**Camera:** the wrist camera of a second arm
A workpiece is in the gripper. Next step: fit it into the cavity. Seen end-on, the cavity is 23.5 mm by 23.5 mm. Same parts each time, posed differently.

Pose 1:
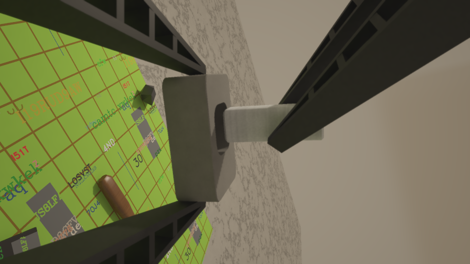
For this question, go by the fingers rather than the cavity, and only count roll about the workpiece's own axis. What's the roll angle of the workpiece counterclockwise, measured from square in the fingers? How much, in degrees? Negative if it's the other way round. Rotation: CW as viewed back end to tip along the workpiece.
-21
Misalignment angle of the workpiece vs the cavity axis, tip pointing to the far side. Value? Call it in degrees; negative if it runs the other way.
0
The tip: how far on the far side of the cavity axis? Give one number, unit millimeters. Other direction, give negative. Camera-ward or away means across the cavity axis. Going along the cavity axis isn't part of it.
3.3
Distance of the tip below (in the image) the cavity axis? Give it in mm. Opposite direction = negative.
-1.7
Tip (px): (227, 124)
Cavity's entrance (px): (222, 128)
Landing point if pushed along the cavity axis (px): (224, 124)
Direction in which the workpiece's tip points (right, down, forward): [-0.97, 0.03, 0.23]
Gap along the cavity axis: 1.6 mm

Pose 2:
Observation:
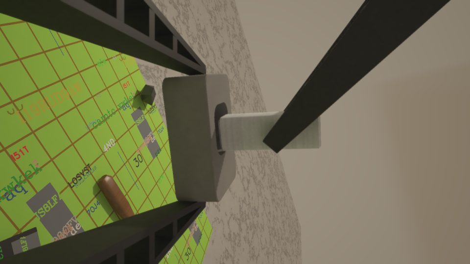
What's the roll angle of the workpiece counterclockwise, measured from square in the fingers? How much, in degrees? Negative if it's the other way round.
0
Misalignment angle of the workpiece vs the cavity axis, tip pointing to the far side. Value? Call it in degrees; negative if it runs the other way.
0
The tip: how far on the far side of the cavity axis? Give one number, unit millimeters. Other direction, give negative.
0.2
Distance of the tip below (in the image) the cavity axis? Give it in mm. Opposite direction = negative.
1.9
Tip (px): (223, 132)
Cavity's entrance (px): (222, 128)
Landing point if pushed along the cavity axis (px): (223, 132)
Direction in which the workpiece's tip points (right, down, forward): [-0.97, 0.03, 0.23]
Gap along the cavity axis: 0.2 mm
